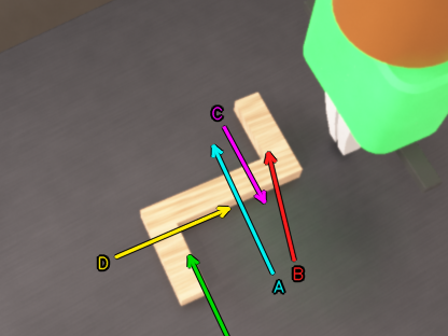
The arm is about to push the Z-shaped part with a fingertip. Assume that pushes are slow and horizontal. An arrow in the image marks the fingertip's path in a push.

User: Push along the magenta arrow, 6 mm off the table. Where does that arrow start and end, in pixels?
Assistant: From [224, 127] to [264, 201]

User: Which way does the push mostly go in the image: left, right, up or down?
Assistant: down

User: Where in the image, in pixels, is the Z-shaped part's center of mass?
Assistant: [221, 193]

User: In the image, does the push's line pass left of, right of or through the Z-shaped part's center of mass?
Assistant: Right of it

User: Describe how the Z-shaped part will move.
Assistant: It slides, and turns clockwise by about 25° (seen from above).
